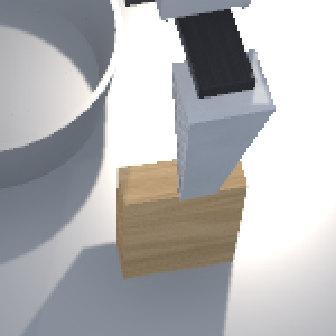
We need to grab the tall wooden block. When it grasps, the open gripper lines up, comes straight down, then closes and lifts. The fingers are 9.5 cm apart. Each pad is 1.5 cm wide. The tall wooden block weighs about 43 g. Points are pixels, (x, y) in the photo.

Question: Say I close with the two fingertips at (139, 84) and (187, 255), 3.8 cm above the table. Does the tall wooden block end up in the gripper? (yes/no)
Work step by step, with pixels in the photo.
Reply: Way in: clear.
The fingers overlap it by 3.4 cm from their tips.
Width at the pads: 3.0 cm
Once gripped, the pads press on it head-on.
Weight: about 43 g
Center of mass: (178, 217), 0.1 cm horizontally from the middle of where it's gripped
The pads can hold that.
Answer: yes
